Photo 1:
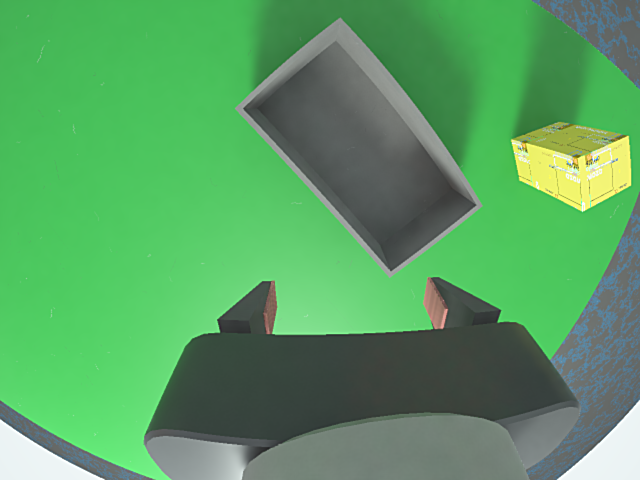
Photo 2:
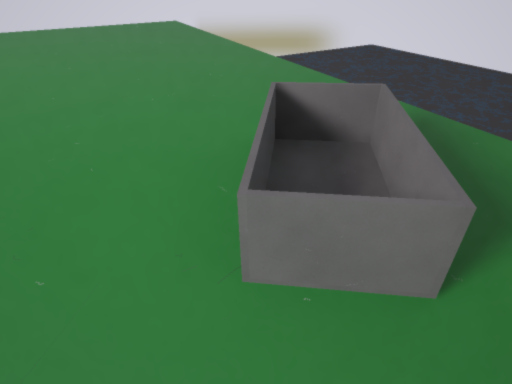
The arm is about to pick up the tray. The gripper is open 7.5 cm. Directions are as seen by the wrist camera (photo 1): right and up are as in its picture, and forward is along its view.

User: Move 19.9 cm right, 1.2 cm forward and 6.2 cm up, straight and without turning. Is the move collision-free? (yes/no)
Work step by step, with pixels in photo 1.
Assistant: Path of the gripper's tip: (352, 293) to (608, 192)
Height above the table: 14.5 cm to 11.0 cm
Nothing is in the way.
Answer: yes

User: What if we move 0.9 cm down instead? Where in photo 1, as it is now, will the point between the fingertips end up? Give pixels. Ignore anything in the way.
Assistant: (351, 311)

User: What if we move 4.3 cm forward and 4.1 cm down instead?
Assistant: (344, 344)

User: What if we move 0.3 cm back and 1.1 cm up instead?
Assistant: (353, 272)
